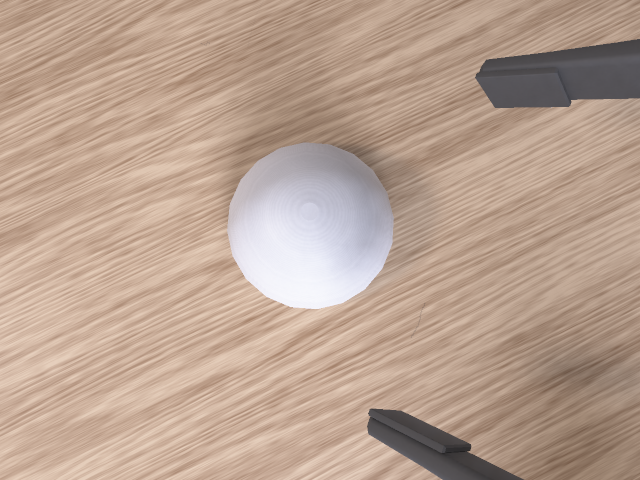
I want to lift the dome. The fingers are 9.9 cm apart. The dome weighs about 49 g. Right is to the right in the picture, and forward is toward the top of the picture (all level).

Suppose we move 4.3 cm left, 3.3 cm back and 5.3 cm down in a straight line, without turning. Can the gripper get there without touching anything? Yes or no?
No
